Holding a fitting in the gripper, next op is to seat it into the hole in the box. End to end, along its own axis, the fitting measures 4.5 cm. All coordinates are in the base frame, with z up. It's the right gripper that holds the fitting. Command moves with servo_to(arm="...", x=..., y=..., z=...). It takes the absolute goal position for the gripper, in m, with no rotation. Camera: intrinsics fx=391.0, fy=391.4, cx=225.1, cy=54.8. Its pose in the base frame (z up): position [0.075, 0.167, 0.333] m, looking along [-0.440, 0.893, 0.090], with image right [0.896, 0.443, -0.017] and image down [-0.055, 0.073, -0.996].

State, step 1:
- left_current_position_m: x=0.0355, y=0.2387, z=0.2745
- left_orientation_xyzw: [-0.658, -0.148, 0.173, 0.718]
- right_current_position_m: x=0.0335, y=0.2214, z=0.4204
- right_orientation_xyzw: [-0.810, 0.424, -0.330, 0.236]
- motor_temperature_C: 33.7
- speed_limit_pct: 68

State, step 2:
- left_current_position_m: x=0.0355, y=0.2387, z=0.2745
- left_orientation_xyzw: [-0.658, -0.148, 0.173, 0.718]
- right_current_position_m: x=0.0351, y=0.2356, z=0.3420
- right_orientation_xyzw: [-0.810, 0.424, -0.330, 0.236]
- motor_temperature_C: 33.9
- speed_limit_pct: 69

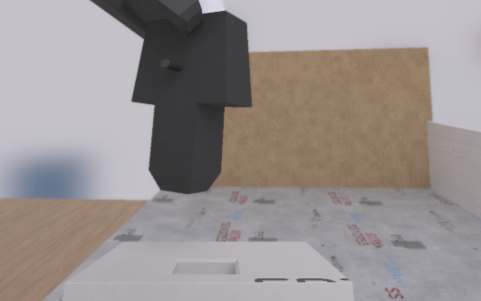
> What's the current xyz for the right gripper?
x=0.0351, y=0.2356, z=0.3420
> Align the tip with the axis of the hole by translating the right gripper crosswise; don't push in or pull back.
servo_to(arm="right", x=0.0382, y=0.2384, z=0.3417)
